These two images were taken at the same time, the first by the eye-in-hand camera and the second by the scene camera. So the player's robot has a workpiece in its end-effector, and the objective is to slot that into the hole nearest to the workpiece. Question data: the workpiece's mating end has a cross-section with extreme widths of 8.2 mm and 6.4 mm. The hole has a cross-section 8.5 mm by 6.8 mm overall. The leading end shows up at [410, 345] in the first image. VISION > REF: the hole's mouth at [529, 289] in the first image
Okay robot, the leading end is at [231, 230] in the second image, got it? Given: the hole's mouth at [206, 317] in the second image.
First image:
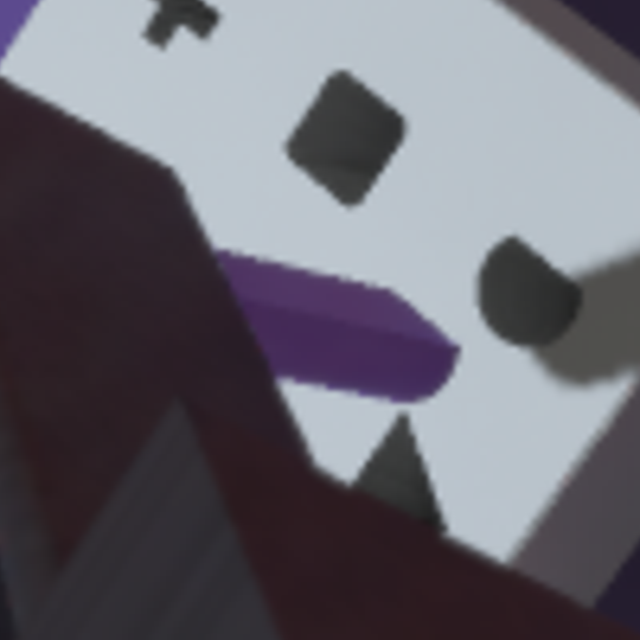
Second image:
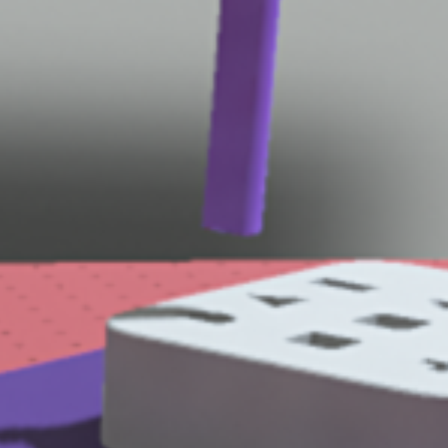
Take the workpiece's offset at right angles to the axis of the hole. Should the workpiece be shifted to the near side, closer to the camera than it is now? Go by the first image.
Yes
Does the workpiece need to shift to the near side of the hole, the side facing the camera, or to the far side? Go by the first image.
near
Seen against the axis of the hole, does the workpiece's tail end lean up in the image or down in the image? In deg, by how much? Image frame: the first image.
1° up
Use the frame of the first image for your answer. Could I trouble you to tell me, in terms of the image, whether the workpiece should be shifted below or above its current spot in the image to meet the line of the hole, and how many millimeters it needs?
Above, 5 mm
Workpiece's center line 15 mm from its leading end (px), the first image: [294, 320]
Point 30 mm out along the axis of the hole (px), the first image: [313, 245]
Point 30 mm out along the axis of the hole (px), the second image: [217, 101]
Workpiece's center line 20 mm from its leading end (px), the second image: [242, 88]
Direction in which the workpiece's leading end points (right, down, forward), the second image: [-0.07, 0.97, 0.24]
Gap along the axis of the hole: 12 mm
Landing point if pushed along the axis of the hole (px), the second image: [226, 310]
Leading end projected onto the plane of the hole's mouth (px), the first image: [490, 359]
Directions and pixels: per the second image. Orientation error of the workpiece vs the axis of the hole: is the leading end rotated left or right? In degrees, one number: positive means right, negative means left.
-2
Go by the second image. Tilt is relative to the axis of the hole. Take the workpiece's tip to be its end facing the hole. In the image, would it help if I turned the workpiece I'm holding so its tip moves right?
Yes
